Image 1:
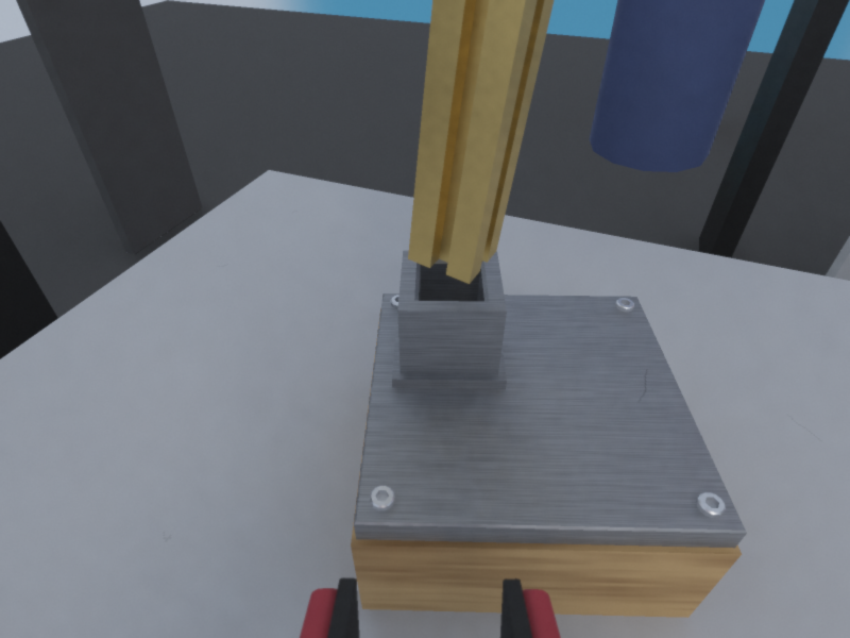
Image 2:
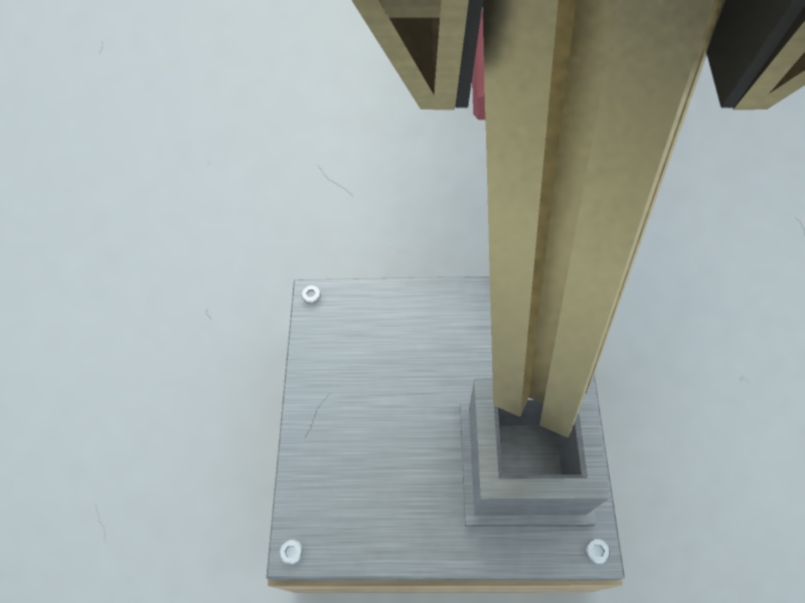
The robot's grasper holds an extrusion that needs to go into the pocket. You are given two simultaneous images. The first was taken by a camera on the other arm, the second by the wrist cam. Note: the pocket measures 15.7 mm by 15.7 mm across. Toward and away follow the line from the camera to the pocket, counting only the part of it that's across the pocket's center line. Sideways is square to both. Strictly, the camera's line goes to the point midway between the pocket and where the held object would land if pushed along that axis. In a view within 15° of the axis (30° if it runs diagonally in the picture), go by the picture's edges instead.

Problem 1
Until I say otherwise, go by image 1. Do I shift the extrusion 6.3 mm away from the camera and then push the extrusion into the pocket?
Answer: No. Swing the extrusion's tail end 6 deg left, pivoting on its tip. Twist it 28 deg counterclockwise, as seen from its tail end. Then make that move, and slide it straight in.
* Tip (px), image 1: (453, 254)
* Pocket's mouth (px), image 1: (451, 278)
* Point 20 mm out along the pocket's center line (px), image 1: (454, 206)
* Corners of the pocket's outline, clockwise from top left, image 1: (420, 260), (480, 261), (484, 299), (418, 298)
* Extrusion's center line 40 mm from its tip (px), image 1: (484, 66)
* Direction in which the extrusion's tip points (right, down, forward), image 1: [-0.09, 0.74, 0.67]
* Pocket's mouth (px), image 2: (538, 435)
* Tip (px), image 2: (544, 387)
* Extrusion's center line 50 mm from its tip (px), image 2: (570, 244)
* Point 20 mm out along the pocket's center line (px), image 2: (556, 404)
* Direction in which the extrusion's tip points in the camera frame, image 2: [0.13, 0.47, 0.87]
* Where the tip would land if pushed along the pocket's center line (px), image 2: (535, 405)
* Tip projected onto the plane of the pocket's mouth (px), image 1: (451, 294)
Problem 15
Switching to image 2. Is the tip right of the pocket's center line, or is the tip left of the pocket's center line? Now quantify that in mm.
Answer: Left, 3.3 mm
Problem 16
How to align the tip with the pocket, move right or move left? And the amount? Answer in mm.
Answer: Right, 3.3 mm
